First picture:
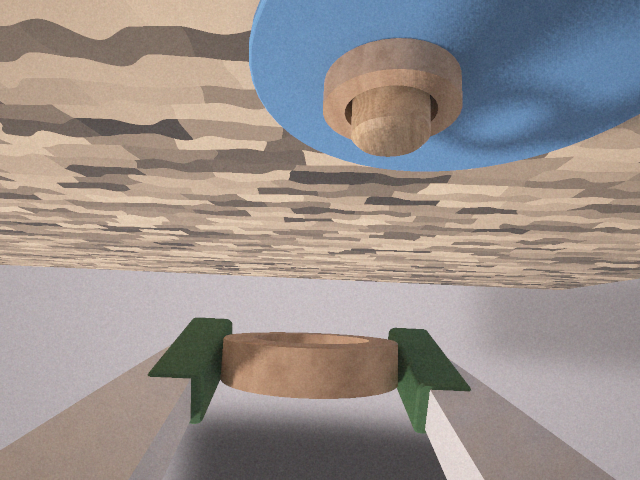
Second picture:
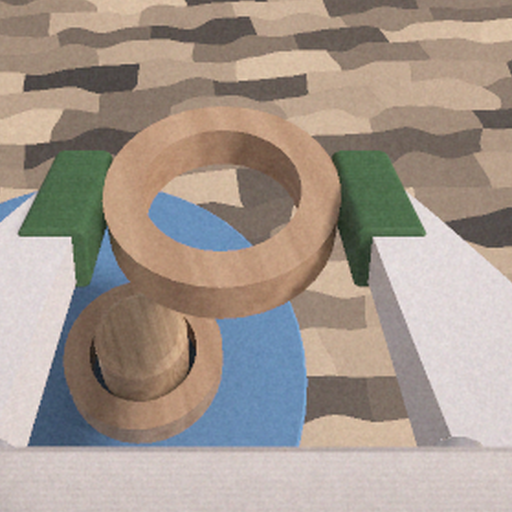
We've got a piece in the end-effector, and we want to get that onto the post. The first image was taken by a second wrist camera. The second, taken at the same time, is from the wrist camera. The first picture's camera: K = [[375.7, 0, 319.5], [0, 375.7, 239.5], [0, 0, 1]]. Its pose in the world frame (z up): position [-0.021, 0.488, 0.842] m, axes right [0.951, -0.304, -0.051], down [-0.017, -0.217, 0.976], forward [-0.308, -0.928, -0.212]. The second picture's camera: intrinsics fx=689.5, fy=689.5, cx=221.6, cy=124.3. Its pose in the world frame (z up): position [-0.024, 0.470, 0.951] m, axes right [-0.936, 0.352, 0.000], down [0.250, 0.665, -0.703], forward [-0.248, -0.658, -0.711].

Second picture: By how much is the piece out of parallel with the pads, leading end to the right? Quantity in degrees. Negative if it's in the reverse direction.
1

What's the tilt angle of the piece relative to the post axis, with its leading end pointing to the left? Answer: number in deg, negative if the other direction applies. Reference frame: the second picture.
-1

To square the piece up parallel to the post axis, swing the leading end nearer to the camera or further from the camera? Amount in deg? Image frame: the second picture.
further, 2°

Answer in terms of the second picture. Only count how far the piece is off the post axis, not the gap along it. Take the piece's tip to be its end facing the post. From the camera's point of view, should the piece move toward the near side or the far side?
Toward the far side.

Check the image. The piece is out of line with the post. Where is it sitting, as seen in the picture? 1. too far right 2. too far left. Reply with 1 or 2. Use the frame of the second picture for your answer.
1

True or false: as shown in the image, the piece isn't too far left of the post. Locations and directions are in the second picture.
True

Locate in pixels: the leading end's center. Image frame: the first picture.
(311, 338)

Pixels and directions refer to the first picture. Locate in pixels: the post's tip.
(389, 142)

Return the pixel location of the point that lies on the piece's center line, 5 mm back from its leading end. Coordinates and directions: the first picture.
(310, 359)

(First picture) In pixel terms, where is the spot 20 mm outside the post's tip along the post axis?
(389, 205)

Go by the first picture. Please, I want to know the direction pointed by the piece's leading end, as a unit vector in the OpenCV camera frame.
[0.04, -0.98, 0.18]

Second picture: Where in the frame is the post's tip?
(140, 330)

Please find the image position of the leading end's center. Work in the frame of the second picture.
(222, 219)

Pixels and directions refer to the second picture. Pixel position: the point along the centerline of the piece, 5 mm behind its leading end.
(221, 202)

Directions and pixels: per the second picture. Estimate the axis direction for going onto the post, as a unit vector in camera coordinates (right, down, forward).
[0.00, 0.70, 0.71]

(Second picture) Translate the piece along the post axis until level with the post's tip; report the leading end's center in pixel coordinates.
(222, 362)

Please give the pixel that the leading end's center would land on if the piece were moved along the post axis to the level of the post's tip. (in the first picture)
(322, 123)

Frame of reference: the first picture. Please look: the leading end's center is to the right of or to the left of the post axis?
left
